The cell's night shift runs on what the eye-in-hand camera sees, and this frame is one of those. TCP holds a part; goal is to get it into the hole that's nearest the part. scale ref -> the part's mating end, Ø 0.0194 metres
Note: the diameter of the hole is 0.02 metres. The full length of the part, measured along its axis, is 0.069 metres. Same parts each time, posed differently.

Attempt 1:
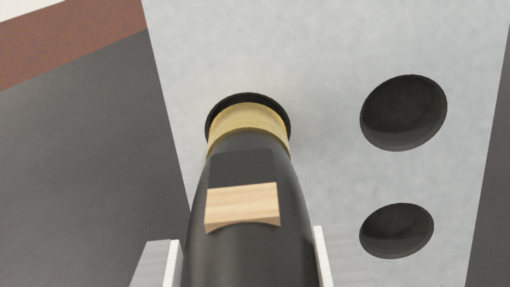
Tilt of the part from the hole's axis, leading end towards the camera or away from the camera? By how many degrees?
0°
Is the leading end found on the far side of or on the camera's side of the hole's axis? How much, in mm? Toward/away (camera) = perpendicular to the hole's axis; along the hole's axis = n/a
0 mm

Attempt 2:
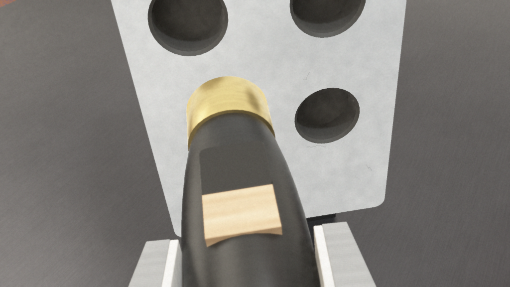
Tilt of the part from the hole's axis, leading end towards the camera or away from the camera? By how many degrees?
6° towards
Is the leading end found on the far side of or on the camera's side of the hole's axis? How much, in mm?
10 mm to the far side

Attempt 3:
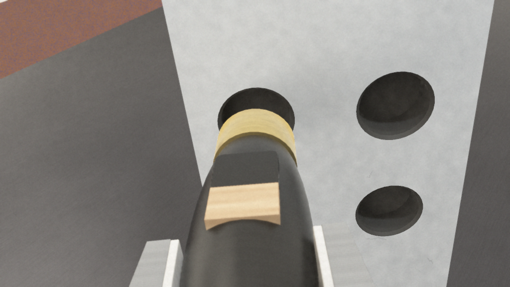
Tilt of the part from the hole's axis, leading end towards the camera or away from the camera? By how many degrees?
5° away
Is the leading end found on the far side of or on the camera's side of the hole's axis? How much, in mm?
4 mm to the camera's side

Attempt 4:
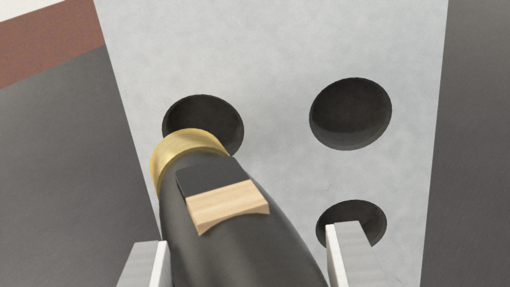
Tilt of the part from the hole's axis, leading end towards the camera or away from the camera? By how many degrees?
12° away
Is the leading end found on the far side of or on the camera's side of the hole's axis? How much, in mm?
4 mm to the far side

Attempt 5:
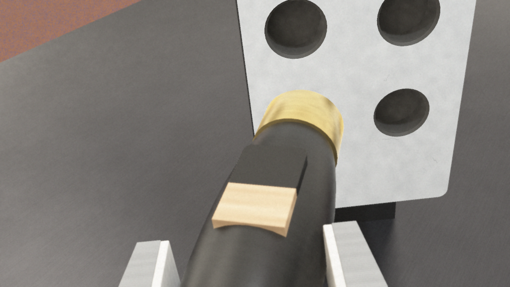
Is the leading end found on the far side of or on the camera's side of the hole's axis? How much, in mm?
2 mm to the camera's side

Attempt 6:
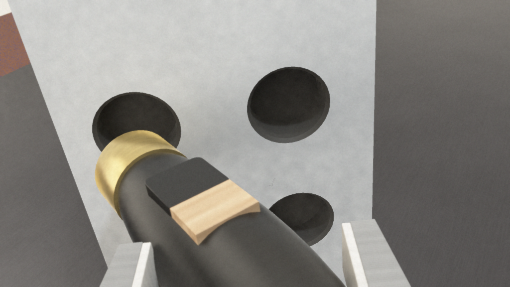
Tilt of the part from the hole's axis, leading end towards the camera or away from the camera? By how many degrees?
11° away
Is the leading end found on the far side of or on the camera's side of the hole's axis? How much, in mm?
4 mm to the far side

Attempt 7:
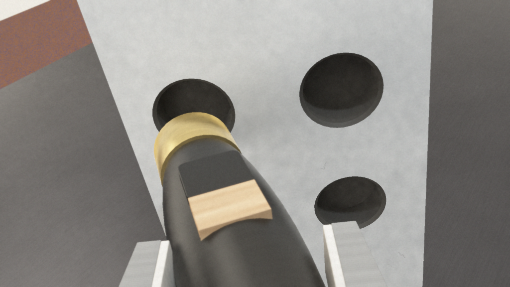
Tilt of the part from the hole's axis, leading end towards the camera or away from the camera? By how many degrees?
7° away
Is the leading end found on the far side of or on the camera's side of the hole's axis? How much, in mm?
2 mm to the far side

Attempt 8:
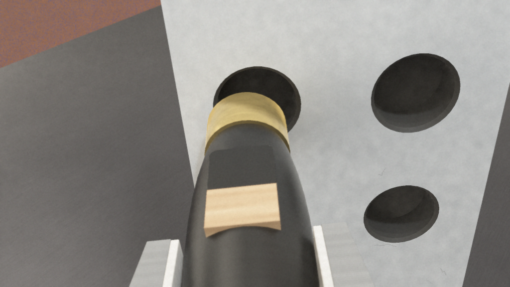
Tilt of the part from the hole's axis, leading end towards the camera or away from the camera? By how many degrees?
3° towards
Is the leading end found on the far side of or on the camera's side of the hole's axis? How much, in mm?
3 mm to the far side
